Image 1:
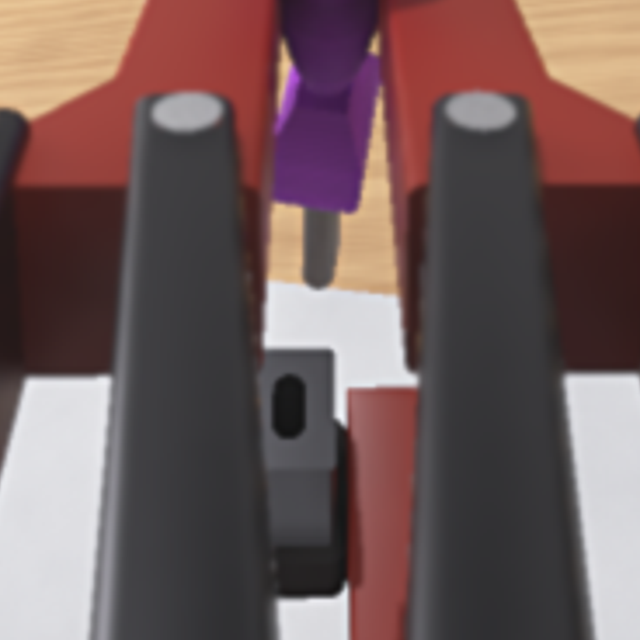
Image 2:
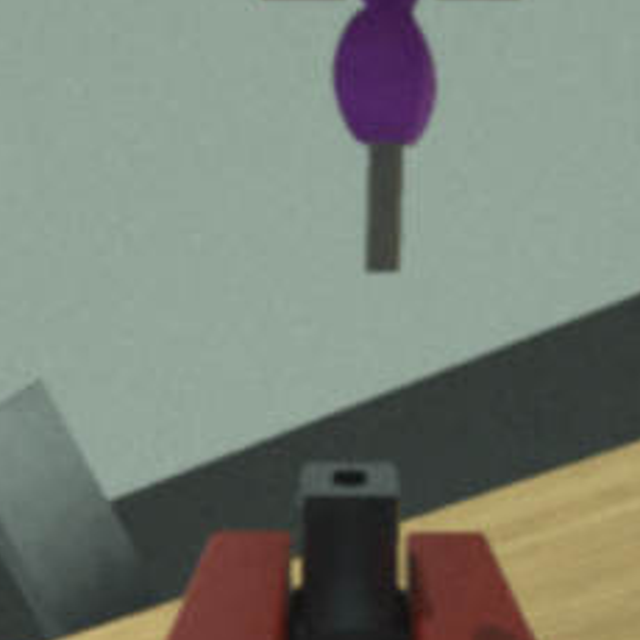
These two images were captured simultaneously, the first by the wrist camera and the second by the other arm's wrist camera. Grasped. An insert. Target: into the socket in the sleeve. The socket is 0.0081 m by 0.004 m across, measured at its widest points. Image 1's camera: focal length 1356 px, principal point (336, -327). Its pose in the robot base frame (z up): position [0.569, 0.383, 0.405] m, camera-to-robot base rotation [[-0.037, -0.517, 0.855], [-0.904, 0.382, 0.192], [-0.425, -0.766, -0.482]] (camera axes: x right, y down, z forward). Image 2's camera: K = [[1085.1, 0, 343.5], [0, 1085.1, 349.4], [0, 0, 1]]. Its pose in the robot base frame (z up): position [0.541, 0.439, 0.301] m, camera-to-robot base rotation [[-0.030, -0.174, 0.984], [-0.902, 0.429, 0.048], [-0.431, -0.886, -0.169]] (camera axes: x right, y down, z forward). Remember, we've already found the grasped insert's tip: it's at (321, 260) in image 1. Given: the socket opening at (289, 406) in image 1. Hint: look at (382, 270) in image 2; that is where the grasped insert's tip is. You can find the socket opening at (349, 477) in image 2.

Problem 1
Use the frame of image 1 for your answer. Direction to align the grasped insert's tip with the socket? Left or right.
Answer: Left
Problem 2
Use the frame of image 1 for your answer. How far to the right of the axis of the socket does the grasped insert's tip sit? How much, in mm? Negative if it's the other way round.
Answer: 4
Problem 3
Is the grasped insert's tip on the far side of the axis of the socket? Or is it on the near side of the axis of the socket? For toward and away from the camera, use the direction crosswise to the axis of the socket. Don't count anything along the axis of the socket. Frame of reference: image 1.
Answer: Far side
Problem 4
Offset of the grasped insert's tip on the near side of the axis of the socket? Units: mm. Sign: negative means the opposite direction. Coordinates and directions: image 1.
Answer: -1
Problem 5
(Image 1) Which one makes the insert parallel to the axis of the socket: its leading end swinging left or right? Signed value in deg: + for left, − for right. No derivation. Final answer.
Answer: -1
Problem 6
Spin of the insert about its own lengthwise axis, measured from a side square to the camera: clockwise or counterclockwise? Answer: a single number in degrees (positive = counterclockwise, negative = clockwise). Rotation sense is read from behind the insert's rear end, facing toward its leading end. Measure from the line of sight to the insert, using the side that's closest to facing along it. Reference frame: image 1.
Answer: -8
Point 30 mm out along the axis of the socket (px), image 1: (286, 229)
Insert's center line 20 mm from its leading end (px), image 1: (325, 130)
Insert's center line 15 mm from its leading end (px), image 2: (386, 133)
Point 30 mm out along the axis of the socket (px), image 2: (349, 209)
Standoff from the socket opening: 23 mm
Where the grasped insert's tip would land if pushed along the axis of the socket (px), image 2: (381, 474)
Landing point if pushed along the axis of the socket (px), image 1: (320, 394)
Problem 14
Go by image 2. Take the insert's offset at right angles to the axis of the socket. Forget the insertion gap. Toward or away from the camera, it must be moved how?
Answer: Toward the camera
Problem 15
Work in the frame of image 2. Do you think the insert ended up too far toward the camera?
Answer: No
